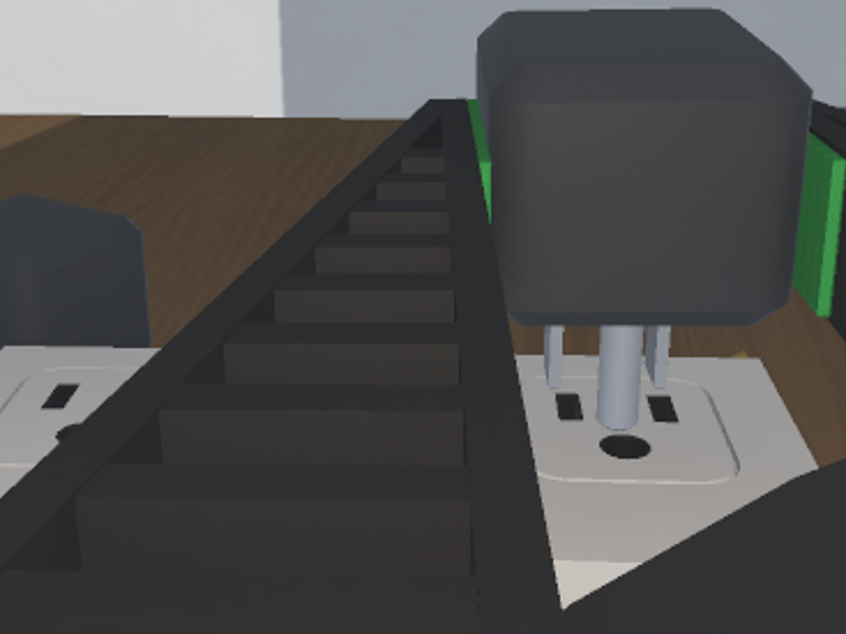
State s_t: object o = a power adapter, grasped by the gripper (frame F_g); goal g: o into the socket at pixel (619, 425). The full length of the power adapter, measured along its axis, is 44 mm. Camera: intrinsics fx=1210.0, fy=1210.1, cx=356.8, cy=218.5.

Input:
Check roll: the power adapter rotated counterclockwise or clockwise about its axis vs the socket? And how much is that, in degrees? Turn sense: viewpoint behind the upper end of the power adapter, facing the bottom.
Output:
Counterclockwise, 2.1°

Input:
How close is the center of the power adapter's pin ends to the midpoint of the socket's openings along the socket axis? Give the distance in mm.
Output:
11.2 mm

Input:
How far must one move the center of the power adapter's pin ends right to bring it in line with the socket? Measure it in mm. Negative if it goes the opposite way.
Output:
1.5

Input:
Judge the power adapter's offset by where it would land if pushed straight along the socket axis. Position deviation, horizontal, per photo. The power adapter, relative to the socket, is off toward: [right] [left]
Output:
Left

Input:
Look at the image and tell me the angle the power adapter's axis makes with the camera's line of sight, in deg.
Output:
61.7°

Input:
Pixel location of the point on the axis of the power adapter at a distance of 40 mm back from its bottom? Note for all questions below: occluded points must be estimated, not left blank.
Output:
x=627, y=72

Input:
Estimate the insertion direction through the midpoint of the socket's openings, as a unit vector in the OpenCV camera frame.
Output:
[0.02, 0.95, 0.31]

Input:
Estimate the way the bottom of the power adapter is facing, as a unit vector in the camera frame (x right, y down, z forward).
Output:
[0.02, 0.94, 0.35]

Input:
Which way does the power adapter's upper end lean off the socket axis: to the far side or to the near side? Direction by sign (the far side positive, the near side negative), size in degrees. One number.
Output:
-2.1

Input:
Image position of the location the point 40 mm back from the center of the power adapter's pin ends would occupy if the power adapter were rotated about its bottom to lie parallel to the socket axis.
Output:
x=625, y=69

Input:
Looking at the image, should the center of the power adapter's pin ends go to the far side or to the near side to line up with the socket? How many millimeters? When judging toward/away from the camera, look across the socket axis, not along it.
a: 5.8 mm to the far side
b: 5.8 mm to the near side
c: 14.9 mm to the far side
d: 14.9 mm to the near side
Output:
c

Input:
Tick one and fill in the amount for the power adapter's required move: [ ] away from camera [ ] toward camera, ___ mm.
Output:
Away from camera, 14.9 mm

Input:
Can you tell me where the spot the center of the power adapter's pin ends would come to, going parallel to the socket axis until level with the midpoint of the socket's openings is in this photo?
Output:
x=605, y=480
